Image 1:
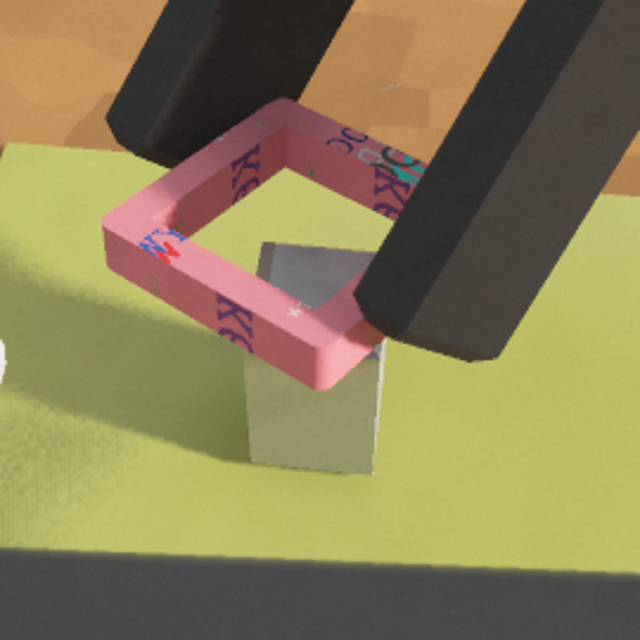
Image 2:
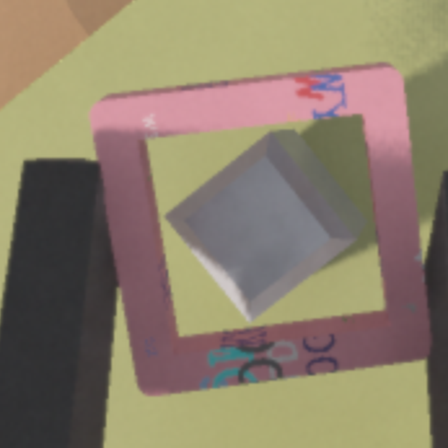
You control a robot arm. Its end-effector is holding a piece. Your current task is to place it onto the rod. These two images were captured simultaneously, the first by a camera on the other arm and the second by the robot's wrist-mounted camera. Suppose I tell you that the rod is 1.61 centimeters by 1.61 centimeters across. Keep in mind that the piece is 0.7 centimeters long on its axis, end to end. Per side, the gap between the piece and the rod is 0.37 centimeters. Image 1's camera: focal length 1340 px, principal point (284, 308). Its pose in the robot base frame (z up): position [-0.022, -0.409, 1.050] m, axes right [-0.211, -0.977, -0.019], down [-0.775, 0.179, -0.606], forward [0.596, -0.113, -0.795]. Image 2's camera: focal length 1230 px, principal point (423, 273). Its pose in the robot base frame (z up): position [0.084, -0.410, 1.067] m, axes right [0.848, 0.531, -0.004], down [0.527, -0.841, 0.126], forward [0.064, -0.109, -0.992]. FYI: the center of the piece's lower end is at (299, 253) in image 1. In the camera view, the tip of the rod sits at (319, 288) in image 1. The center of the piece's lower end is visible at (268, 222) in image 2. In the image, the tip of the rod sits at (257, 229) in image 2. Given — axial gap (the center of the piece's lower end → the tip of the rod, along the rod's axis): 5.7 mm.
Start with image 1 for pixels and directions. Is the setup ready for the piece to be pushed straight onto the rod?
Not yet. Tilt the piece's tail end 10° towards the camera, pivoting on its leading end. Twist it 32° counterclockwise, as seen from its tail end. Then push it straight on.
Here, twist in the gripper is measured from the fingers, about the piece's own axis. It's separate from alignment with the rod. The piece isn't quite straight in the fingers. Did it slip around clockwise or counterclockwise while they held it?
It slipped around counterclockwise, 9 degrees.
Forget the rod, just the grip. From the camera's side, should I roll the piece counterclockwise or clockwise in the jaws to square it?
clockwise
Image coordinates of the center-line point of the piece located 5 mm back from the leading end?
(299, 220)
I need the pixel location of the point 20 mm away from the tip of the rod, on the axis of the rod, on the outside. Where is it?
(319, 171)
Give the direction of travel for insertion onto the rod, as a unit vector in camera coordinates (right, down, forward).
[0.02, 0.61, 0.79]
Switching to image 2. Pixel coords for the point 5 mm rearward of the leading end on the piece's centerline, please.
(267, 232)
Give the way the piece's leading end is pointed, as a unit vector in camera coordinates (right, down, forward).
[-0.10, -0.26, 0.96]
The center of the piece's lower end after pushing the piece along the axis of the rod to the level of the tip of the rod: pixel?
(274, 218)
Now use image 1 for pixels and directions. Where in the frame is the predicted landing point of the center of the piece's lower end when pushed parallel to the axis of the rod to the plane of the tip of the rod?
(299, 284)
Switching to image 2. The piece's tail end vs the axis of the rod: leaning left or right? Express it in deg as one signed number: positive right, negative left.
6
